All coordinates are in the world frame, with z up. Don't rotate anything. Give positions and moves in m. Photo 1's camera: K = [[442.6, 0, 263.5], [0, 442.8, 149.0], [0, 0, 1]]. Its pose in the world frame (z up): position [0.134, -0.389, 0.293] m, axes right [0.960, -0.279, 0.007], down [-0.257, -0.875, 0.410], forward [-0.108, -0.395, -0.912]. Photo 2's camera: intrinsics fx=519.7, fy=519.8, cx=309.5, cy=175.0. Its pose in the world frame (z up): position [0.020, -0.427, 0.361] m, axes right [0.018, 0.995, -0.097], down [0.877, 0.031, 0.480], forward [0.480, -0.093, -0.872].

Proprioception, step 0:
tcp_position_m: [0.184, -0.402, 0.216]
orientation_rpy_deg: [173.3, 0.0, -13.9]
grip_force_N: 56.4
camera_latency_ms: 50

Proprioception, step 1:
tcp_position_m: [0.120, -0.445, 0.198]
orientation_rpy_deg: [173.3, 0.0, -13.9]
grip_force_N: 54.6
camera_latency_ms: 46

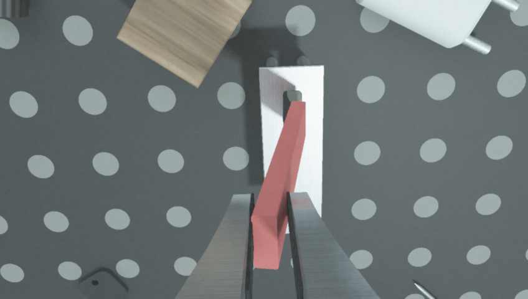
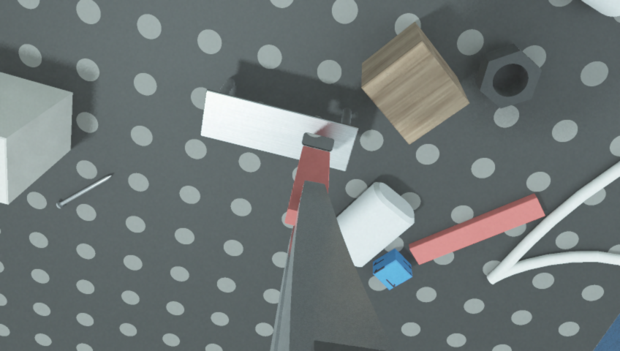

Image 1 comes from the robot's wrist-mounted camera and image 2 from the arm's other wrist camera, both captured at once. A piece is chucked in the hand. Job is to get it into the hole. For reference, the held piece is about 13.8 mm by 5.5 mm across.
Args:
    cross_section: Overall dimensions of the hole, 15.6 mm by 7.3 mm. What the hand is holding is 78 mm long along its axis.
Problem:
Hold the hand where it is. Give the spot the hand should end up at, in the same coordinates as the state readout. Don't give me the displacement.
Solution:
[0.120, -0.445, 0.198]
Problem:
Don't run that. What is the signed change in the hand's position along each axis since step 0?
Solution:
[-0.064, -0.043, -0.018]
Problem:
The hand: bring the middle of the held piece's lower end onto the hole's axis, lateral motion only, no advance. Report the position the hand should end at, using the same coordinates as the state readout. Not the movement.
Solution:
[0.118, -0.445, 0.198]
